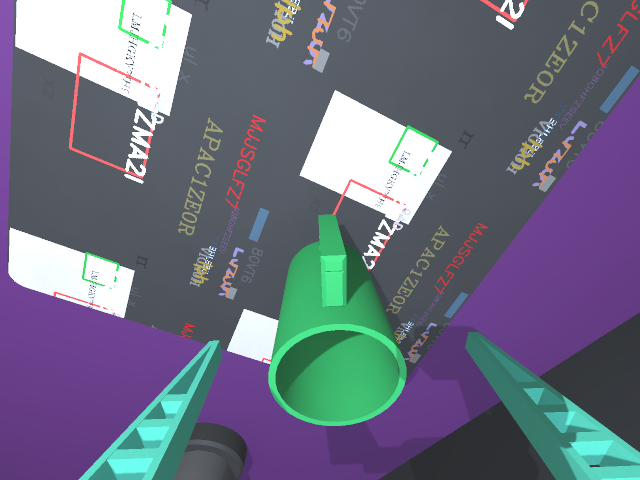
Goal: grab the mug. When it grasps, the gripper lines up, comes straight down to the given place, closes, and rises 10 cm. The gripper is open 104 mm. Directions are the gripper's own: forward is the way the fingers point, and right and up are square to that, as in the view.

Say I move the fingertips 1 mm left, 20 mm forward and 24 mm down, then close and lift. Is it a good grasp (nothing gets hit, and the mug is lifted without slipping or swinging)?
Yes

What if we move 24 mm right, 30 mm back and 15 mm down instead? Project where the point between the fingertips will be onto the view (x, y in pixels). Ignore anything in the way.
[423, 442]

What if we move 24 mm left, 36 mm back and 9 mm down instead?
[279, 455]
